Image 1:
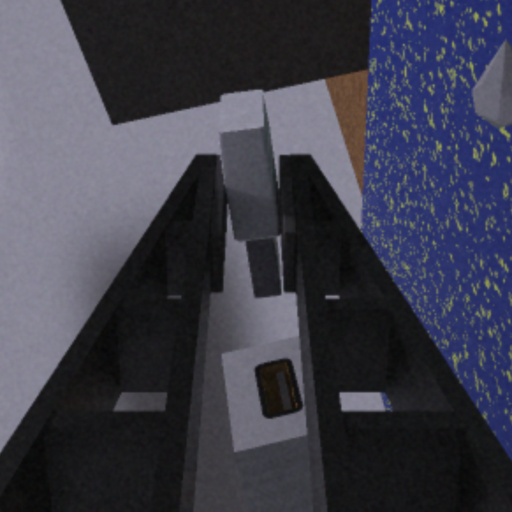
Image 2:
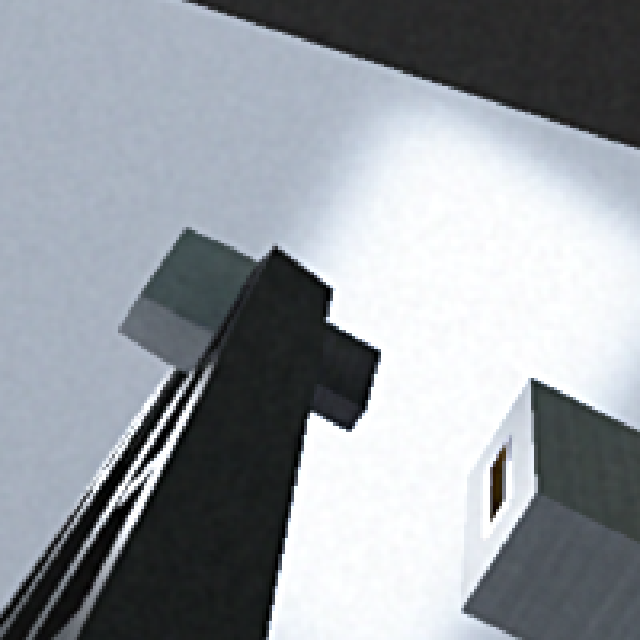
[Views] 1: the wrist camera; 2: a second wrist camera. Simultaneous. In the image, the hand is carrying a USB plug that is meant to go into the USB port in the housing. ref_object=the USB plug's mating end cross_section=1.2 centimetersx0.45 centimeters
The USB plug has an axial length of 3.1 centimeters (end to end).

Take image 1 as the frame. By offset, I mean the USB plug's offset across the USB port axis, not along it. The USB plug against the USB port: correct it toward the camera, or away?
toward the camera

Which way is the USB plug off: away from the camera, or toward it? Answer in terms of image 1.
away

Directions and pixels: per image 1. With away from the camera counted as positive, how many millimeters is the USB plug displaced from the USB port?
2.1 mm

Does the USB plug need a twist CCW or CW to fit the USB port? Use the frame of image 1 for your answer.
It needs a 6.8° twist CCW.

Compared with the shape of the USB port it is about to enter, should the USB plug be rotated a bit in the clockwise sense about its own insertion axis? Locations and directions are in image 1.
No

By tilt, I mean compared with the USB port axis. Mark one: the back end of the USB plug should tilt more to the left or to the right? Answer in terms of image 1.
left

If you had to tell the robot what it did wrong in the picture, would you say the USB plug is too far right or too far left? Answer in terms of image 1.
I'd say it's too far right.

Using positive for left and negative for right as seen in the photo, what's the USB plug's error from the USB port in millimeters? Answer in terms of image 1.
-2.2 mm
